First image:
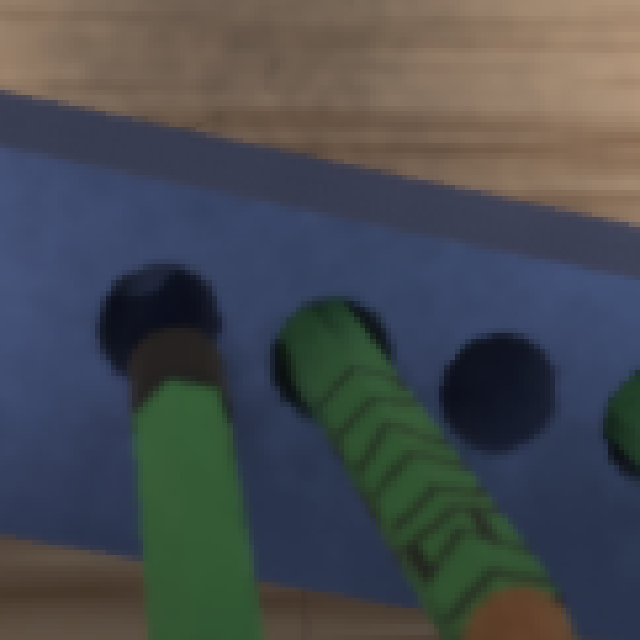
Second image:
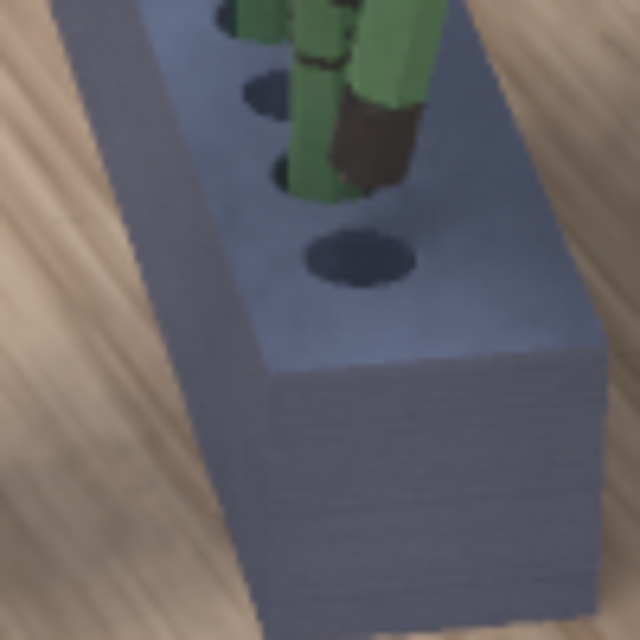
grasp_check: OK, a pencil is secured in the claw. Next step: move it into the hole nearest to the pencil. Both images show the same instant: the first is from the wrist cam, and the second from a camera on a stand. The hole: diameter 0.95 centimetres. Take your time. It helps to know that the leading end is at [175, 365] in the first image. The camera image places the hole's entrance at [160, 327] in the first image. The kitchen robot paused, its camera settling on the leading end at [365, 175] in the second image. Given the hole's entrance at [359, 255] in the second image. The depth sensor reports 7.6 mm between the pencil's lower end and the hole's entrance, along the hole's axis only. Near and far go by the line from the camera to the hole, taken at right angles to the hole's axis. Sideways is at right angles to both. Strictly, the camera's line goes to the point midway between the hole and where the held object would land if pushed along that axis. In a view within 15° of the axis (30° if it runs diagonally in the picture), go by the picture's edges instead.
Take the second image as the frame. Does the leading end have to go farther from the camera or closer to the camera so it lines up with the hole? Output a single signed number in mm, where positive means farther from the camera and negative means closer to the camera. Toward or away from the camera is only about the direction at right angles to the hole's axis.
-0.5

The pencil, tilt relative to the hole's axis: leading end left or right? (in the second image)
Left

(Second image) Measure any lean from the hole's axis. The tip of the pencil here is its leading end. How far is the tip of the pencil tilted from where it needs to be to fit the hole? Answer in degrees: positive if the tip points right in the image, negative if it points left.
-11°

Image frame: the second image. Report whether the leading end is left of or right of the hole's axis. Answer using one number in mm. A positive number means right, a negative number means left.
0.4
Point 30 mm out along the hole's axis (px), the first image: [214, 467]
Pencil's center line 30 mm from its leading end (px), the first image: [204, 612]
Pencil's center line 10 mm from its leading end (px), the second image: [389, 72]
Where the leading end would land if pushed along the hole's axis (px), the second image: [364, 252]
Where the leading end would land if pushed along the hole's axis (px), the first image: [164, 334]
